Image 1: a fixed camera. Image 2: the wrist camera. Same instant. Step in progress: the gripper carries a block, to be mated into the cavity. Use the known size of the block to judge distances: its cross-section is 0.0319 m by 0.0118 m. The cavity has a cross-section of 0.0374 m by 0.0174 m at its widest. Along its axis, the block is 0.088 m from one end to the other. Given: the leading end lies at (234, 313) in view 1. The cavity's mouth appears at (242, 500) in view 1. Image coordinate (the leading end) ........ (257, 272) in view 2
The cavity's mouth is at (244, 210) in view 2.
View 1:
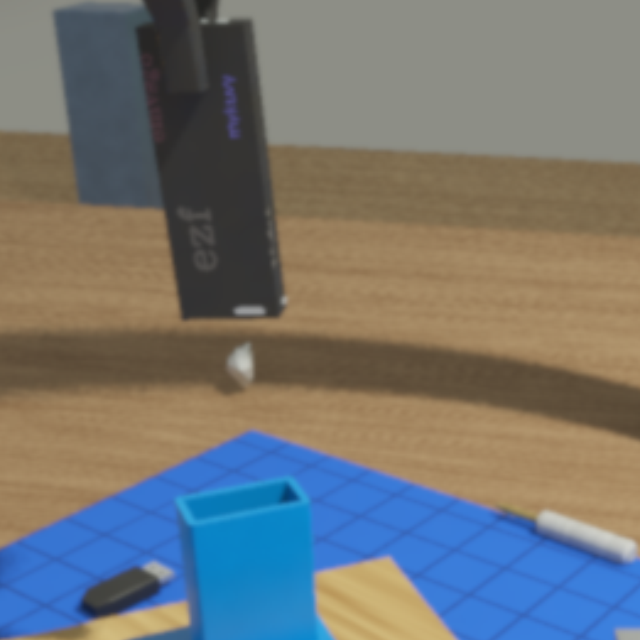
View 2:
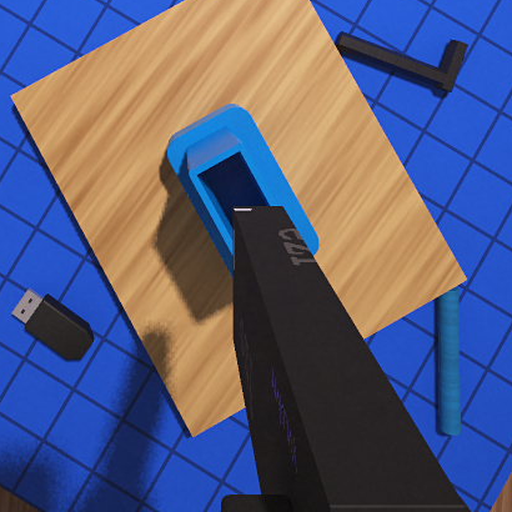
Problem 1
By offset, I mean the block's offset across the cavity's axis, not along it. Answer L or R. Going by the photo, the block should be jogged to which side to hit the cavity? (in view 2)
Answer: R
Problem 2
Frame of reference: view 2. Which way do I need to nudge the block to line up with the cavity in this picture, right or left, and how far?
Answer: Right, 4.6 mm
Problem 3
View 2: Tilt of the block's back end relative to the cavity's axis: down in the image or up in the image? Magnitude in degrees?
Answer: 3° down
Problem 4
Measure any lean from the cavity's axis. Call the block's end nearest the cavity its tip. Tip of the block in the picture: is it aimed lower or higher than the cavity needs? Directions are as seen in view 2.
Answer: higher
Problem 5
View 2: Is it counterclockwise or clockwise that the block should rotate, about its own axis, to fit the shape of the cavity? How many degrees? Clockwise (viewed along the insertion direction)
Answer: 29° counterclockwise
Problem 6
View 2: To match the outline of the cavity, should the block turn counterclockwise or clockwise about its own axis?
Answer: counterclockwise
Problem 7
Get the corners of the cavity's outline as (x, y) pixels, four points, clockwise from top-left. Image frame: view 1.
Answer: (182, 499), (287, 480), (302, 500), (194, 521)
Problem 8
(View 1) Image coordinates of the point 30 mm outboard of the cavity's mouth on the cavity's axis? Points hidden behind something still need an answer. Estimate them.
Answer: (235, 420)
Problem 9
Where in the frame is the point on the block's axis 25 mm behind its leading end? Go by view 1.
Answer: (223, 237)
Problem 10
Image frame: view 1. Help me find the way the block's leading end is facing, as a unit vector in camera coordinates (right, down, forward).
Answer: [0.04, 0.88, 0.47]
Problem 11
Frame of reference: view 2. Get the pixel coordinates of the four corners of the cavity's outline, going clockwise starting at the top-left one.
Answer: (196, 175), (239, 150), (292, 245), (248, 270)
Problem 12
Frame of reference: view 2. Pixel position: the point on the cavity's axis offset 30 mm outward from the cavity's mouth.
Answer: (256, 235)
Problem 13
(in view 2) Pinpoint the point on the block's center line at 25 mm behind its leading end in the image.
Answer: (275, 325)
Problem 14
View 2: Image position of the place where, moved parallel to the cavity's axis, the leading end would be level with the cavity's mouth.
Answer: (231, 206)
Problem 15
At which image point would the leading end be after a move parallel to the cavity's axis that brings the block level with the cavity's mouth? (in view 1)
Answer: (249, 494)
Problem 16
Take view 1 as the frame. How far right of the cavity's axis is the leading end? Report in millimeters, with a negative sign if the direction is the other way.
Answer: 2.6
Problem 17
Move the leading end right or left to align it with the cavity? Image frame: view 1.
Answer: left
